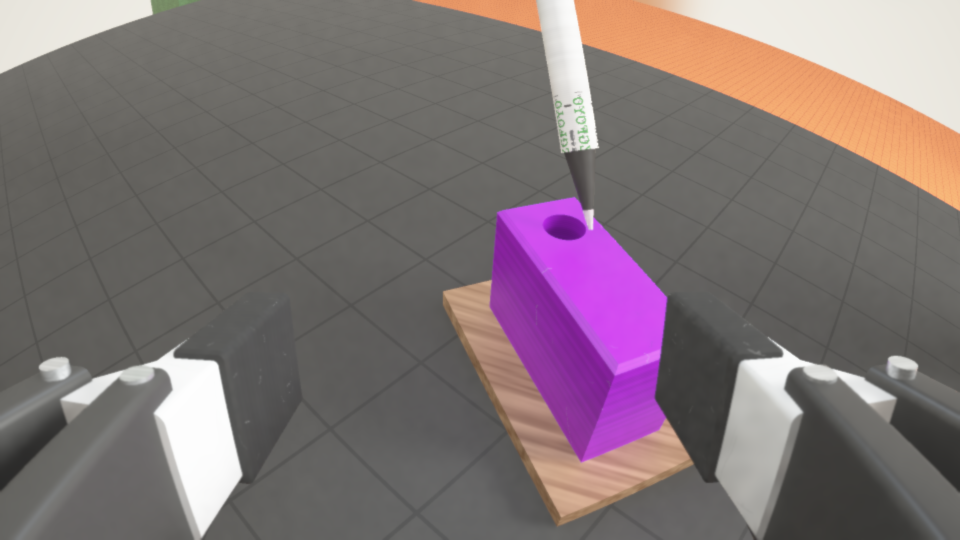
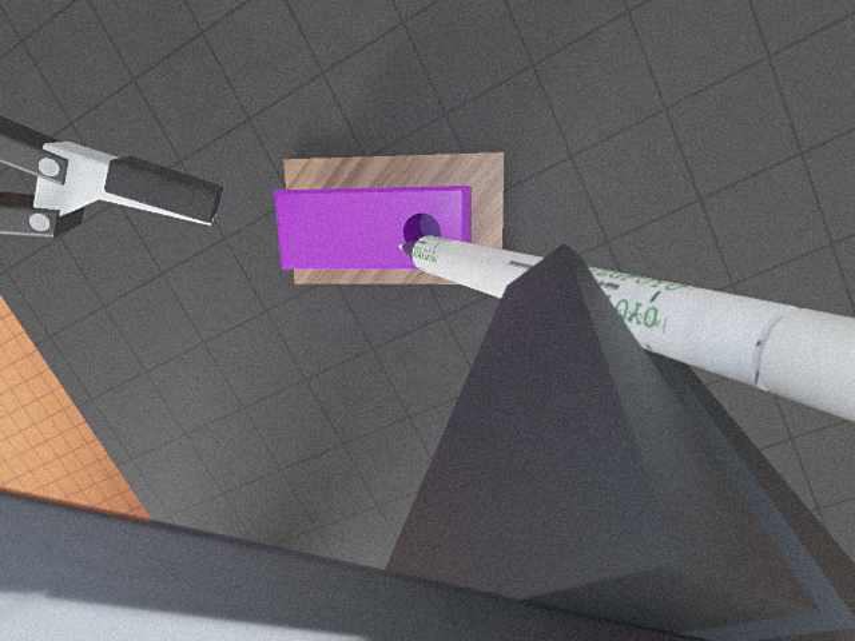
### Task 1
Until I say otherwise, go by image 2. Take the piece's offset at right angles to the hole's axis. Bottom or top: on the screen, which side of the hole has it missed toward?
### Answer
bottom

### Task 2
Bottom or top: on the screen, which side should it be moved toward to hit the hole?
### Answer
top

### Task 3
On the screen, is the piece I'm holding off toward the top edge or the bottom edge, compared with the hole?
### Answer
bottom

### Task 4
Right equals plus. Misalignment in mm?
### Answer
-7 mm

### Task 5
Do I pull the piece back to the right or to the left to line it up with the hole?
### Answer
right

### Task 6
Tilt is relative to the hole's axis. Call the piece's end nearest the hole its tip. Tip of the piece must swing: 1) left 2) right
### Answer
2

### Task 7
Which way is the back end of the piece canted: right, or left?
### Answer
It's canted right.

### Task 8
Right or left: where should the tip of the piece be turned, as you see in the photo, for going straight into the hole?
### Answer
right
